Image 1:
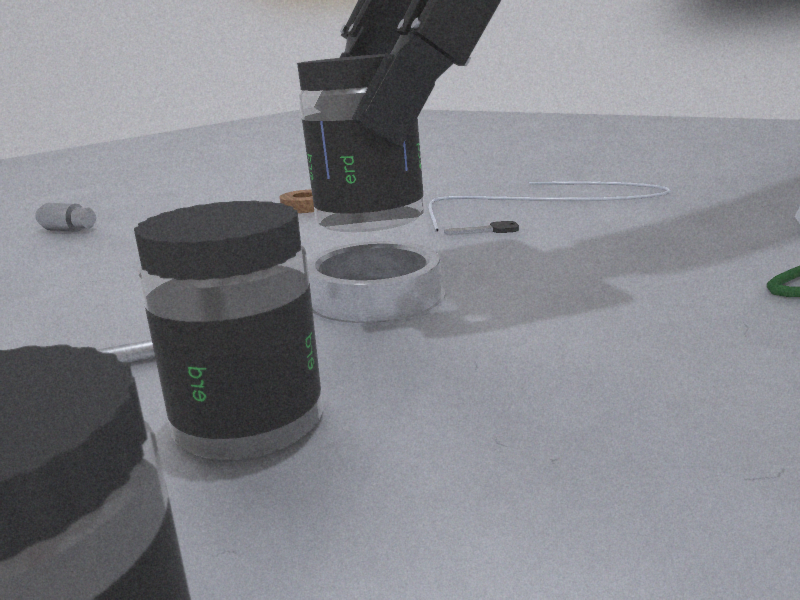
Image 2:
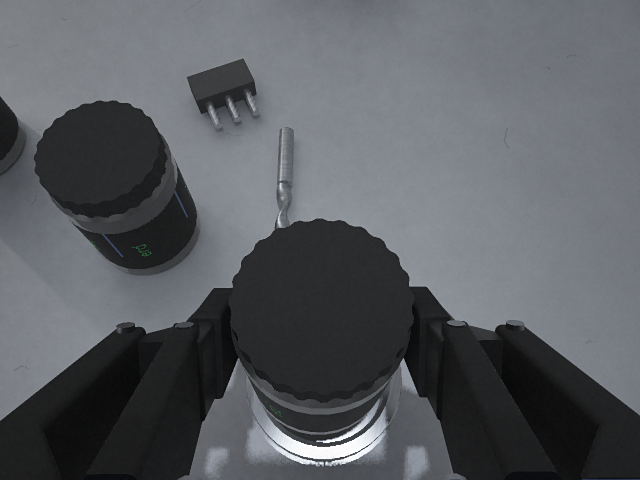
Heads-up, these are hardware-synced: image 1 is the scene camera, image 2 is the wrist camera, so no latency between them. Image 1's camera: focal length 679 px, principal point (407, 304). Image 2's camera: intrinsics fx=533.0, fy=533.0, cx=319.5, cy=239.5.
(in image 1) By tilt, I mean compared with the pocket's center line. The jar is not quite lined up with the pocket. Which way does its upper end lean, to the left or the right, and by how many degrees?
To the left, 2°

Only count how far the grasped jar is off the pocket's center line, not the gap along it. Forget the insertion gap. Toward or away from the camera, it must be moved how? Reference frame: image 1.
Away from the camera

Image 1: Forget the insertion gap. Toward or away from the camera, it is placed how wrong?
Too much toward the camera

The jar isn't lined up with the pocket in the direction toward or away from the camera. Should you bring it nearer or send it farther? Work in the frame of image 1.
Farther
